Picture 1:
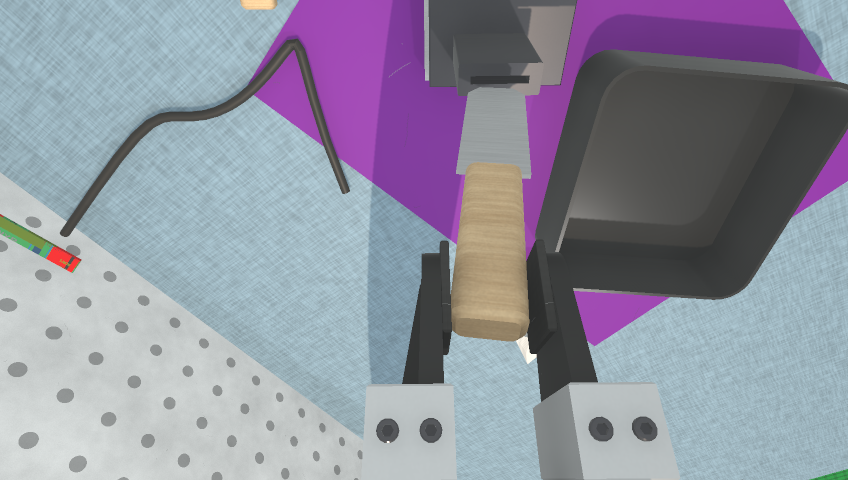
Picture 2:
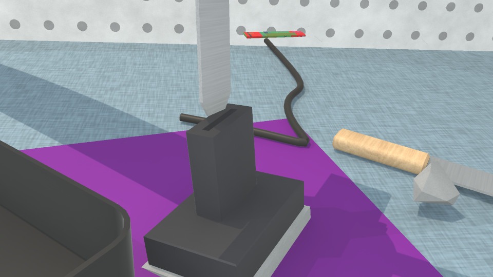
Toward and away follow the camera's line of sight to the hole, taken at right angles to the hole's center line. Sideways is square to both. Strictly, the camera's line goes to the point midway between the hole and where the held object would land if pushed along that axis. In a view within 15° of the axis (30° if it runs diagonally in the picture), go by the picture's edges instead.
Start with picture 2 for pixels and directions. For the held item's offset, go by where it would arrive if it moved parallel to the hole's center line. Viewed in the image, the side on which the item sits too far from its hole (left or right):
Left
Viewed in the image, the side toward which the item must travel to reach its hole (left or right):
Right
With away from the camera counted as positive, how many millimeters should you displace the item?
-3.3 mm
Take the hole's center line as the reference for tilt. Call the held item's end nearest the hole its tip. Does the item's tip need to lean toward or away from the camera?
It needs to lean away from the camera.
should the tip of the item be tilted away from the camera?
yes
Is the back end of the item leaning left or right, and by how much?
Right, 4°
